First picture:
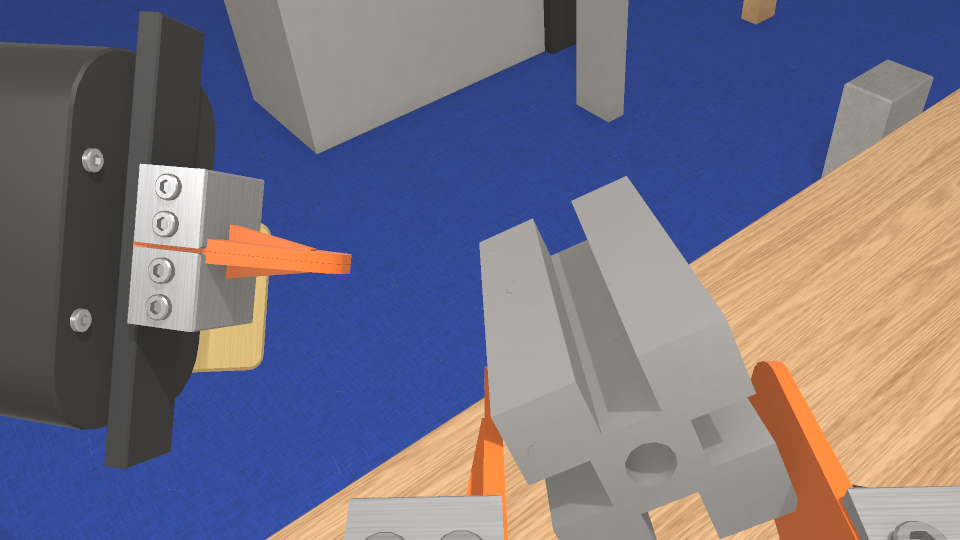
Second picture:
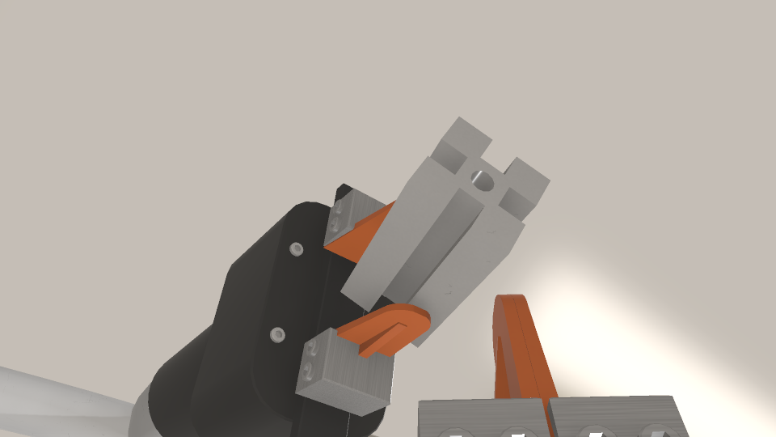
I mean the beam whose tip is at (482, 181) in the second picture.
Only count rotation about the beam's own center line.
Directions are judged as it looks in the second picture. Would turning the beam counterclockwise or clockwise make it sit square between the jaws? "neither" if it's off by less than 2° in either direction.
counterclockwise

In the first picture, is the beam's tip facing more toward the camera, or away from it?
away

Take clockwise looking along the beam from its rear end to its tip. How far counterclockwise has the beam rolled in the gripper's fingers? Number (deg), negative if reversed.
24.3
